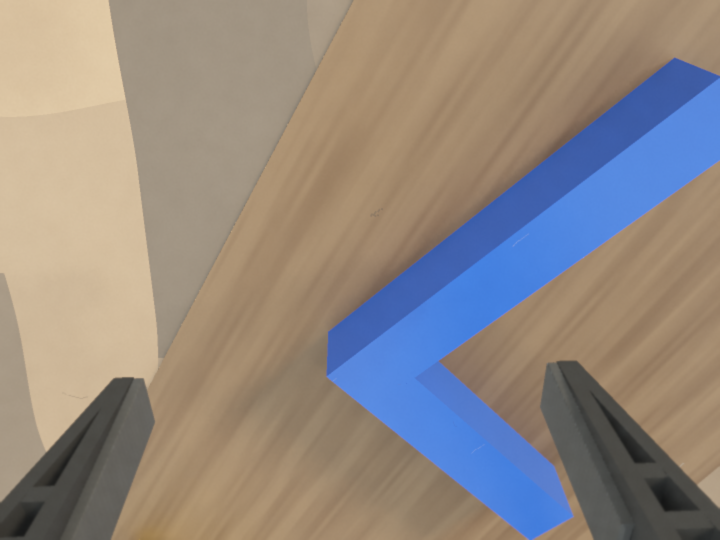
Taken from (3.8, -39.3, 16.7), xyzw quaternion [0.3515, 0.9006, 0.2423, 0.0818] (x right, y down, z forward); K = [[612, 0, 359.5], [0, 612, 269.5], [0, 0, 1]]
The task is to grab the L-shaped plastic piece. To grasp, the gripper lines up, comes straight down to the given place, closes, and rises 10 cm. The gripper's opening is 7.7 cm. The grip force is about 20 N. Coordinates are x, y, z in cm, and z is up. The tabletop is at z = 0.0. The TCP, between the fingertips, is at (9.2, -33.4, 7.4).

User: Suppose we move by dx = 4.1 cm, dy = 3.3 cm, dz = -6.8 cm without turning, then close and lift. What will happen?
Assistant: A finger hits the L-shaped plastic piece on the way in.

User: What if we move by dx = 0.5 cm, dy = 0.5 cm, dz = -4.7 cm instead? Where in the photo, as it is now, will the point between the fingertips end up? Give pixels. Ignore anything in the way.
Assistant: (345, 296)

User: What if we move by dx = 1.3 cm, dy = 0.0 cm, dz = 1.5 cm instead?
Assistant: (296, 482)

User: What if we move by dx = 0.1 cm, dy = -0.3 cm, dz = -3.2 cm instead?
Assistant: (333, 297)
